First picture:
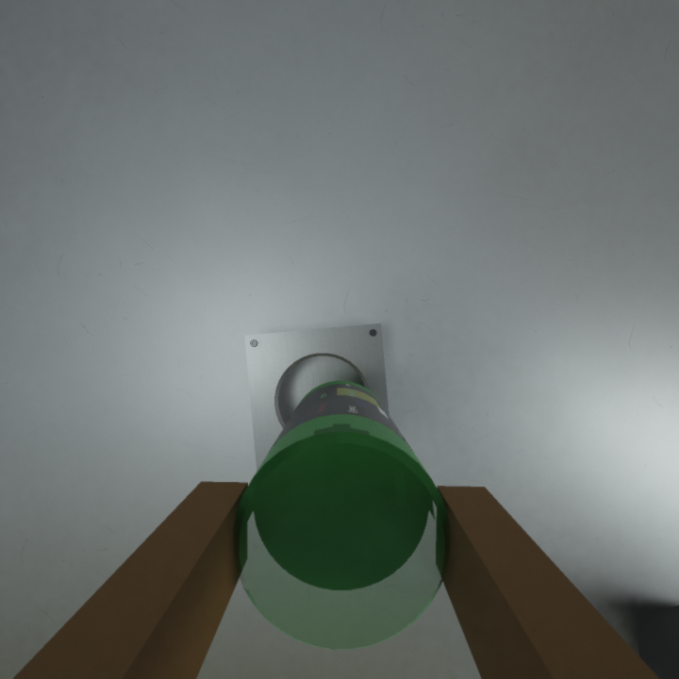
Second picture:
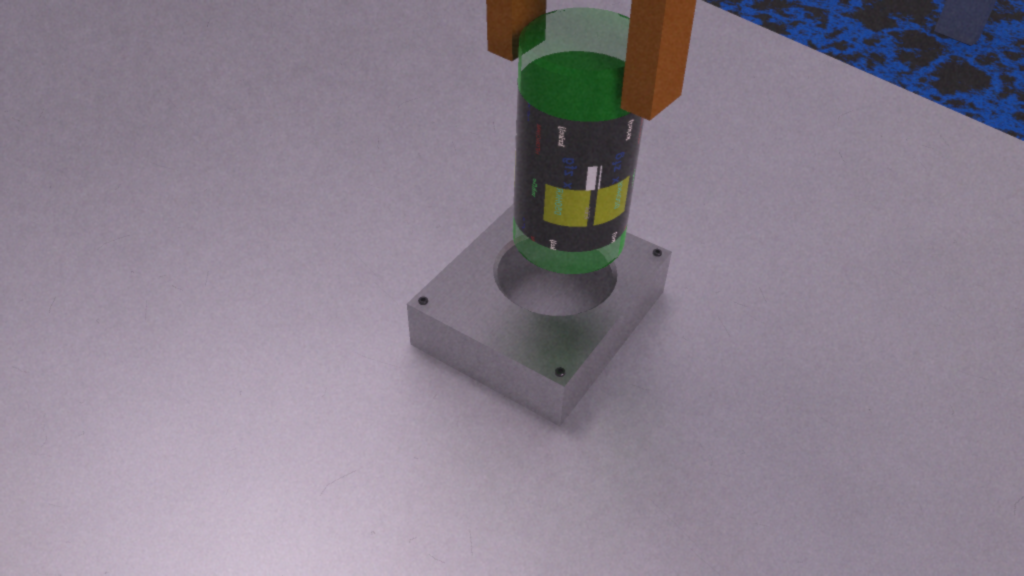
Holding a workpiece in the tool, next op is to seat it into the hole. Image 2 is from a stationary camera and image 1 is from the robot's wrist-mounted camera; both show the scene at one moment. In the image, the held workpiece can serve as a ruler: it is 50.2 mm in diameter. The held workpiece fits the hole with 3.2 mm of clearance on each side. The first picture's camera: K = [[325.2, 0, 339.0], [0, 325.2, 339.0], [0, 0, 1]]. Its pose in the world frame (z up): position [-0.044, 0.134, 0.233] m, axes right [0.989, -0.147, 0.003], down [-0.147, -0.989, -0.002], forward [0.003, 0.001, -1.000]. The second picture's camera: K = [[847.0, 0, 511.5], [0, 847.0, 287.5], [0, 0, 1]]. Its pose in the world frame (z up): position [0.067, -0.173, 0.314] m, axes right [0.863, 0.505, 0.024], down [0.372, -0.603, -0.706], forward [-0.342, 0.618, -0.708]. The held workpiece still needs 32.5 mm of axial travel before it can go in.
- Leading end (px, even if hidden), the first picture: (340, 427)
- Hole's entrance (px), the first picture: (322, 401)
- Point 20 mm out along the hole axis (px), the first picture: (320, 407)
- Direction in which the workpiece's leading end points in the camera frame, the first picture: [0.00, 0.00, 1.00]
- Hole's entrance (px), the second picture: (555, 270)
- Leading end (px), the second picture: (568, 238)
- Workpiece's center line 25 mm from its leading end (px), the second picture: (572, 194)
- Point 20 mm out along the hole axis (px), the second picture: (557, 239)
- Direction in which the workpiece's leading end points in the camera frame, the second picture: [-0.02, 0.71, 0.71]
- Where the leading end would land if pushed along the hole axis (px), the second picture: (563, 289)
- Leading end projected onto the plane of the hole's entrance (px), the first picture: (339, 413)
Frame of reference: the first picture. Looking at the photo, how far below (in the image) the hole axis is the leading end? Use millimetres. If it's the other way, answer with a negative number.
+7.9
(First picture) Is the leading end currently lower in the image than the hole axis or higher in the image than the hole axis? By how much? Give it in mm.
7.9 mm lower
